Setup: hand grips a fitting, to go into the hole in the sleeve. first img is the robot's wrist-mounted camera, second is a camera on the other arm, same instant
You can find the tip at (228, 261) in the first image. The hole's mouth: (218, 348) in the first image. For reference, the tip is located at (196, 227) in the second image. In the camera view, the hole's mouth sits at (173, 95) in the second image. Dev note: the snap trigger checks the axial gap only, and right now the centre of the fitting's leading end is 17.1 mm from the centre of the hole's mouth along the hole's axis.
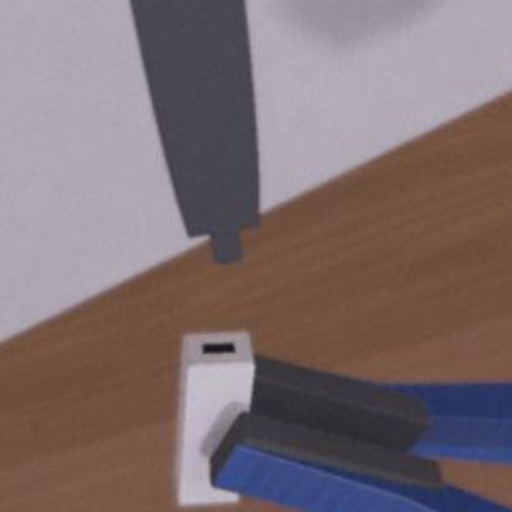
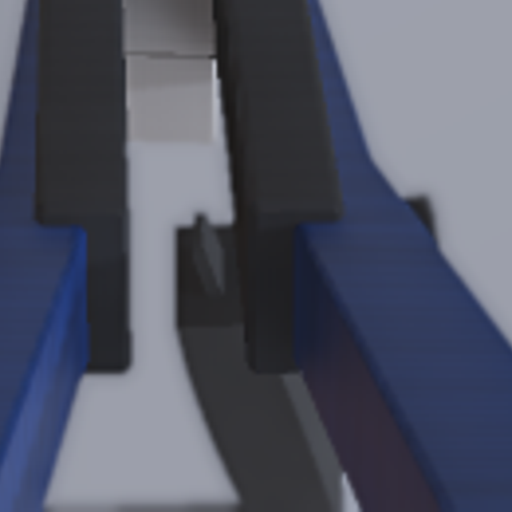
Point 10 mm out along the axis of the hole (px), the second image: (176, 173)
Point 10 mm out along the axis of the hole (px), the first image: (223, 294)
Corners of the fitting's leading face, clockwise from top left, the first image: (219, 260), (238, 257), (238, 262), (219, 265)
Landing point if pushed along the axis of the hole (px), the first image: (220, 356)

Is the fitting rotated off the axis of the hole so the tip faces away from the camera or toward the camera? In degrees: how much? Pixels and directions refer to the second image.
Toward, 10 deg

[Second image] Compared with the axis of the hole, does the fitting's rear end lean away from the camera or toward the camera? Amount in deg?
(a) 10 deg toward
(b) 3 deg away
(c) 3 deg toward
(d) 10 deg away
d
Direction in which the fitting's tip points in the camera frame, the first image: [0.15, 0.52, 0.84]
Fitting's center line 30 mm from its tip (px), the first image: (200, 81)
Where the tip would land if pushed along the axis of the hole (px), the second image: (193, 96)

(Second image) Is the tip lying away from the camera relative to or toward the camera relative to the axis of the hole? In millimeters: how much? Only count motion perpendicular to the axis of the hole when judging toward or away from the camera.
0 mm
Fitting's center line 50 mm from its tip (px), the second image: (280, 437)

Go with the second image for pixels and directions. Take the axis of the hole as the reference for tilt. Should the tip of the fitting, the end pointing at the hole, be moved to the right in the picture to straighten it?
Yes
